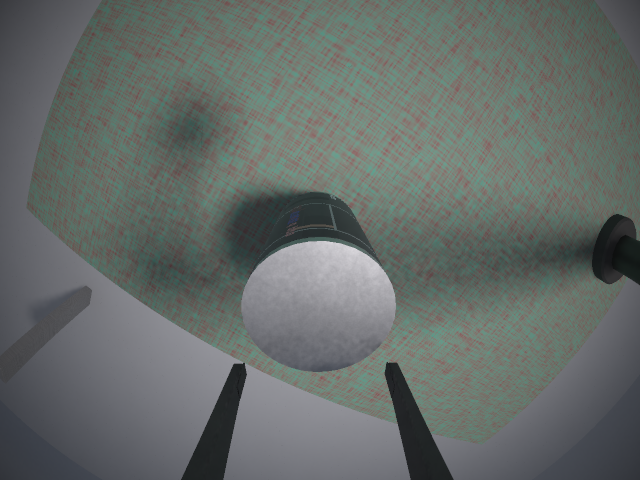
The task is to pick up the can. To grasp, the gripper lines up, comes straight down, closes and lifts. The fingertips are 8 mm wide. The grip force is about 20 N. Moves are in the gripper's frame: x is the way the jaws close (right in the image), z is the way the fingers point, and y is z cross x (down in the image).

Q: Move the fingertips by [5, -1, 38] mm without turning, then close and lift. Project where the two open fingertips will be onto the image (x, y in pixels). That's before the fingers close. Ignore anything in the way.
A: [266, 323] and [381, 322]

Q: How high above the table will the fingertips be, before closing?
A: 83 mm

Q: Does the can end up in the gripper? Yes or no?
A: No
